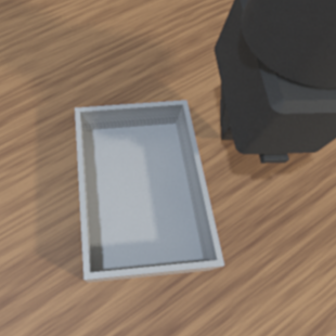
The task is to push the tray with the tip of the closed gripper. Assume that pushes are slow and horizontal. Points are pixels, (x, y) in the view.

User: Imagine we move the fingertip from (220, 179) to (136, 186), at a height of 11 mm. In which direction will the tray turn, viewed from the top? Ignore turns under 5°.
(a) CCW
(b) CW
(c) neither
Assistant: c
